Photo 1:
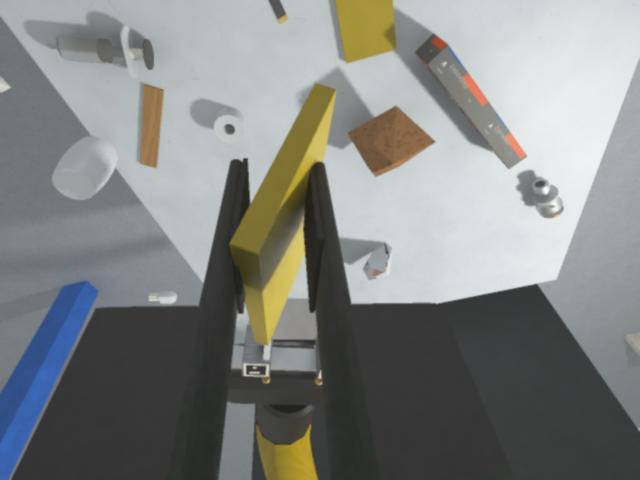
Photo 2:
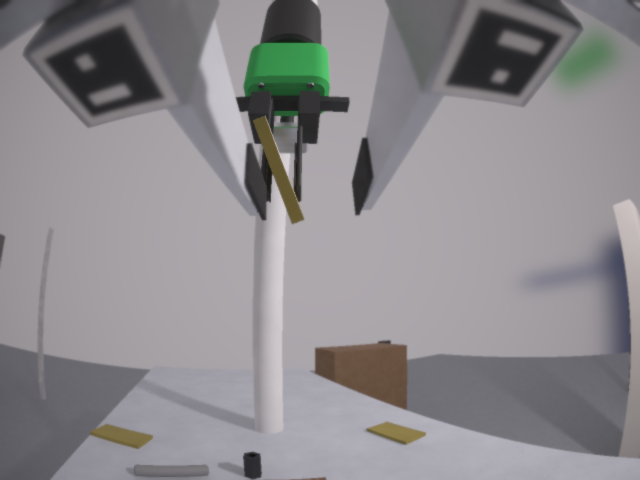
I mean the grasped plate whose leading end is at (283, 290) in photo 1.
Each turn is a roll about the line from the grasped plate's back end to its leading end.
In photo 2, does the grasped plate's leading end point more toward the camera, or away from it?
Toward
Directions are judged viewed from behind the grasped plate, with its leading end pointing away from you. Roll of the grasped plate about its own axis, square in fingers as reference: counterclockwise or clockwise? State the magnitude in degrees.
Clockwise, 21°
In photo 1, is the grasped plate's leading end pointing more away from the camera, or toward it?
Away
